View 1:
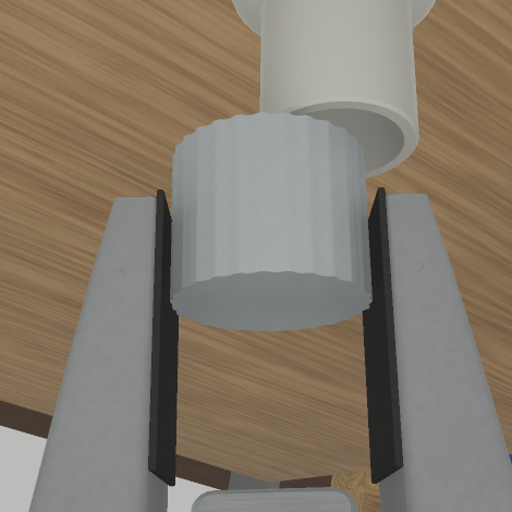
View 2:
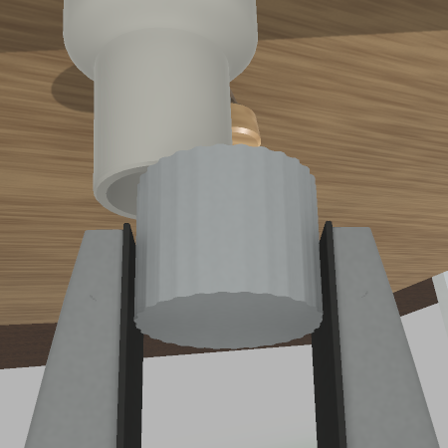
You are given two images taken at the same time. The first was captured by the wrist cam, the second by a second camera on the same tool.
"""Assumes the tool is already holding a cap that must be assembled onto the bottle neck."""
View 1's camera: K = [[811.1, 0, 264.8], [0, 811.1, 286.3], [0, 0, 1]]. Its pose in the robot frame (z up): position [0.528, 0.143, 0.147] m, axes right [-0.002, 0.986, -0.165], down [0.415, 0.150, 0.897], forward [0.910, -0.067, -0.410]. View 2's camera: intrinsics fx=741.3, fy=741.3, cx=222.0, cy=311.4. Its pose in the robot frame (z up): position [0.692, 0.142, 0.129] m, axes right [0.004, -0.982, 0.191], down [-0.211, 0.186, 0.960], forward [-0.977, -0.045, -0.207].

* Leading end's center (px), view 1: (268, 161)
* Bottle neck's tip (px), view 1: (338, 145)
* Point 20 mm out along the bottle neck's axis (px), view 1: (342, 314)
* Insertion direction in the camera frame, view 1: [0.01, -0.93, 0.36]
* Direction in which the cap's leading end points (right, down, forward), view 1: [-0.01, -0.95, 0.32]
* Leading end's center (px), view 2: (226, 190)
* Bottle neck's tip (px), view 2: (164, 195)
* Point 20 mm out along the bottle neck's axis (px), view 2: (167, 350)
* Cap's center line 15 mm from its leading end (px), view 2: (228, 306)
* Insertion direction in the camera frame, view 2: [-0.04, -0.96, 0.27]
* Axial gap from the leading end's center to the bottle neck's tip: 0.08 cm
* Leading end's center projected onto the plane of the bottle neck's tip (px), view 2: (226, 185)
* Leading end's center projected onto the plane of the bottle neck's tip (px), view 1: (268, 155)

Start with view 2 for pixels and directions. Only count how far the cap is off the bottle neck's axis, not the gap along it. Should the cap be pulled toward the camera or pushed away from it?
pushed

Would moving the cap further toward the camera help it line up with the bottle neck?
No

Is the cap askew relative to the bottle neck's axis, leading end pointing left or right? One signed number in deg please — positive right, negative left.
+1

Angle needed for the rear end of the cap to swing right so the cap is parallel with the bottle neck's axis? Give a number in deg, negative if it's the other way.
+1

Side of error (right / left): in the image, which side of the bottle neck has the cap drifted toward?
Right

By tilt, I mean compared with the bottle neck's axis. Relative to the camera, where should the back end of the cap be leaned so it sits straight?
Away from the camera

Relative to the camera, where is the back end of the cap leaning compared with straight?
Toward the camera

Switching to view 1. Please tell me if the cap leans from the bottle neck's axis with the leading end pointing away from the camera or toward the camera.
Toward

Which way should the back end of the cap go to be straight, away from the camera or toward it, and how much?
Toward the camera, 3 degrees.
